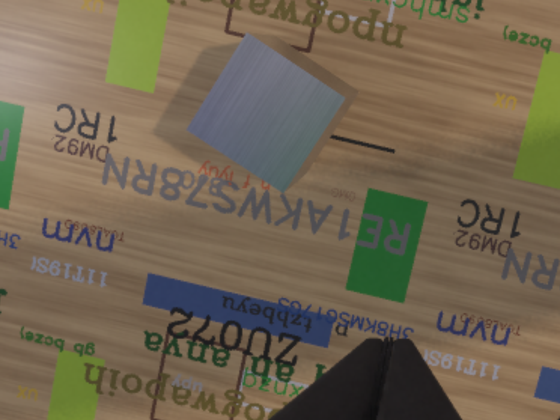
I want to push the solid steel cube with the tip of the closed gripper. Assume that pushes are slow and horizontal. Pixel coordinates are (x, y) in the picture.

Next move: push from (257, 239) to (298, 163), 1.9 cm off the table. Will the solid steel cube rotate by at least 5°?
Yes.

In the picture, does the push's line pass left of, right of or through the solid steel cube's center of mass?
Right of it

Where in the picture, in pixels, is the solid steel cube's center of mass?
(279, 109)

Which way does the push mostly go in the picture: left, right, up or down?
up
